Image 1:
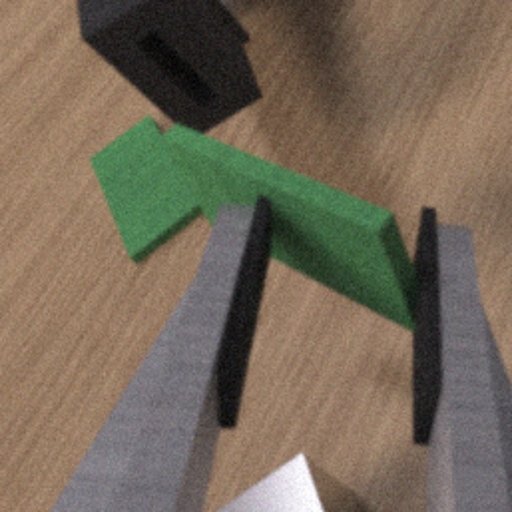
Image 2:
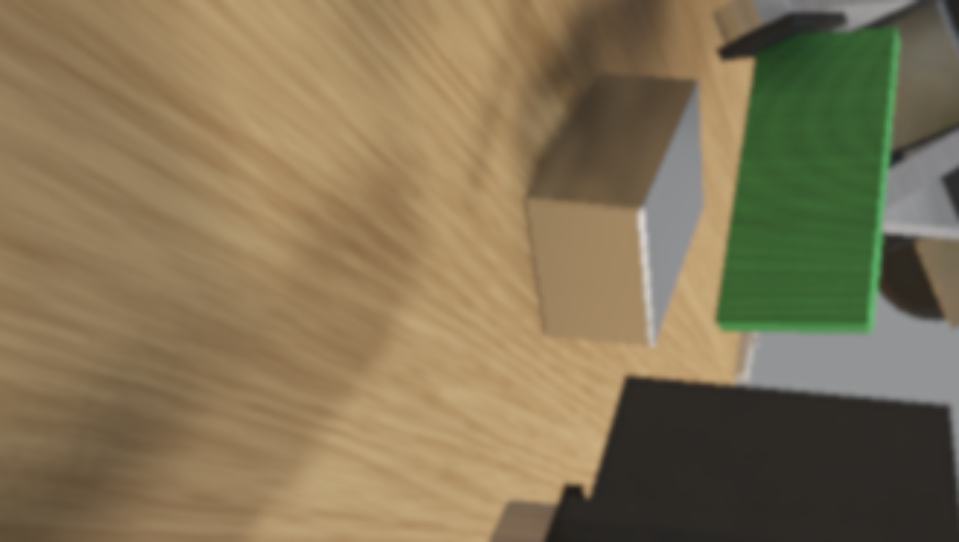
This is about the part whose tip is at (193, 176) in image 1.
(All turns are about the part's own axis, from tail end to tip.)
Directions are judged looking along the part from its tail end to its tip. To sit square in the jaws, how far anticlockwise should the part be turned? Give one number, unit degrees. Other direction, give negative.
-32
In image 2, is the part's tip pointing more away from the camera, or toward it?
toward
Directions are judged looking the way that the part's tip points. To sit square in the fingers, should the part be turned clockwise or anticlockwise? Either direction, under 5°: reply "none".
clockwise
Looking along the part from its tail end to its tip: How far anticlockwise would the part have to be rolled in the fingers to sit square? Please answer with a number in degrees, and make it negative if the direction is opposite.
-32
